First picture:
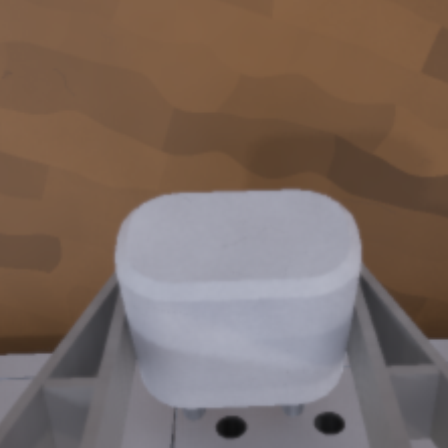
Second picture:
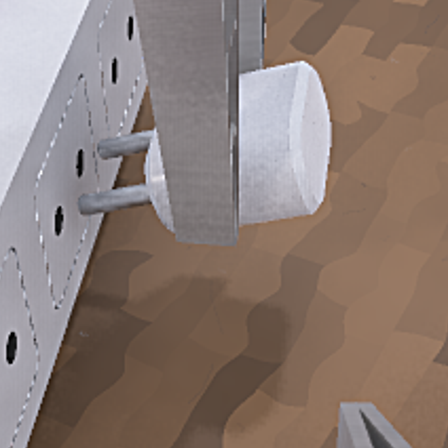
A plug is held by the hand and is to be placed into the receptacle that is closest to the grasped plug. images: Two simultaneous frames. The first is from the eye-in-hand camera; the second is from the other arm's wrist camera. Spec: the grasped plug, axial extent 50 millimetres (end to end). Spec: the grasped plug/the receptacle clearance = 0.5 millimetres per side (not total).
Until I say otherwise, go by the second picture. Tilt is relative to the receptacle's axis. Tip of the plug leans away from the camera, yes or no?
Yes
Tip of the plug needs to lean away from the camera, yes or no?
No
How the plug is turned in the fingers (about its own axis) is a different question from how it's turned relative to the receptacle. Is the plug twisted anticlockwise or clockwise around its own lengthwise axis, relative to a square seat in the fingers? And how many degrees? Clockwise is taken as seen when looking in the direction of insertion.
0 degrees
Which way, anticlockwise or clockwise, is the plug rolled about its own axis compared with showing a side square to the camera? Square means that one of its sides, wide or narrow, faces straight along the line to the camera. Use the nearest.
Anticlockwise
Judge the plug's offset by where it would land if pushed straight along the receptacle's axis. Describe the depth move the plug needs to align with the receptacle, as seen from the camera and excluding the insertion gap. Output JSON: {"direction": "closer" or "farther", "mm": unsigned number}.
{"direction": "closer", "mm": 6.4}
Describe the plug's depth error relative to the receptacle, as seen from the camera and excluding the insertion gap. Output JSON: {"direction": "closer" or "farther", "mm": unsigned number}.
{"direction": "farther", "mm": 6.4}
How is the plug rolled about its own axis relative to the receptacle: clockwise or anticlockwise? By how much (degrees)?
0 degrees
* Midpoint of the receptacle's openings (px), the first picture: (280, 425)
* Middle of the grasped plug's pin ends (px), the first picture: (243, 409)
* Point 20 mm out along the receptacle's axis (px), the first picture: (281, 343)
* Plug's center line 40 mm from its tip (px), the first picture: (239, 277)
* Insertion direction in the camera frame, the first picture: [0.01, 0.87, 0.49]
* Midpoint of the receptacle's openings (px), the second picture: (69, 191)
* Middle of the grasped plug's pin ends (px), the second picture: (91, 177)
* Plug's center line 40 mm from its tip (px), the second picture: (269, 143)
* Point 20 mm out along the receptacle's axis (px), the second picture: (163, 198)
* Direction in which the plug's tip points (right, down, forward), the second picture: [-0.93, 0.11, 0.36]
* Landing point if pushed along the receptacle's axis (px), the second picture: (78, 176)
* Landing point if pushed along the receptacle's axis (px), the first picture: (244, 420)
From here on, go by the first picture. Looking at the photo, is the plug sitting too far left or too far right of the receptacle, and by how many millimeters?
Too far left, 7.1 mm
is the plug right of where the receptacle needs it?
no
